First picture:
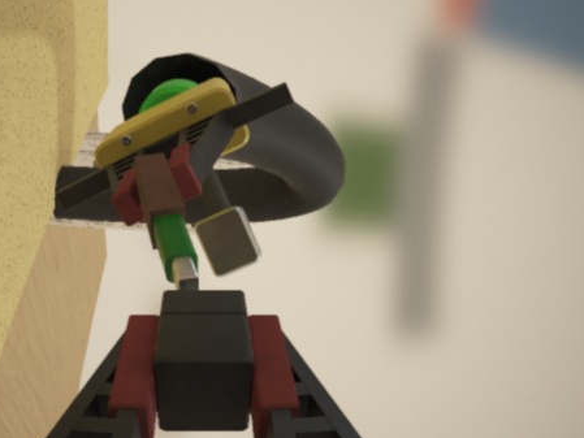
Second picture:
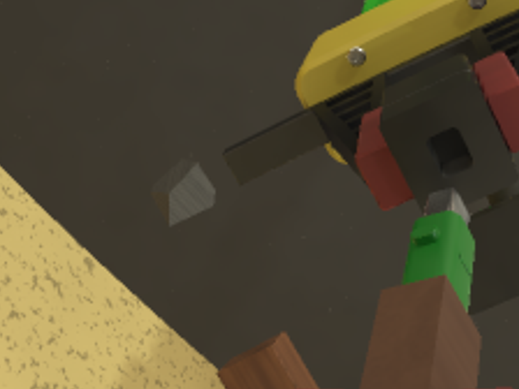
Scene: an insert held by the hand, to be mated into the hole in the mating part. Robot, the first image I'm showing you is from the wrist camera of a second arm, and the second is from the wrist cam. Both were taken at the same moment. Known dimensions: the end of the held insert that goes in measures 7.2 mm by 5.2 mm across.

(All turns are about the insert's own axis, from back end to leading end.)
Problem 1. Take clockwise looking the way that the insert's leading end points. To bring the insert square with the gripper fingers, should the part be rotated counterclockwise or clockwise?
clockwise
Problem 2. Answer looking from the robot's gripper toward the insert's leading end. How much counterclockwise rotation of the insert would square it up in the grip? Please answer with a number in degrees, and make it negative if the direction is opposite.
-25
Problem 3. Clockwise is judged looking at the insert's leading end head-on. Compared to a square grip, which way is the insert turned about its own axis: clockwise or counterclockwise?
clockwise
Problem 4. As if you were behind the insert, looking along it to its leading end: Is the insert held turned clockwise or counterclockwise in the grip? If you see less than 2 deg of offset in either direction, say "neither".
counterclockwise
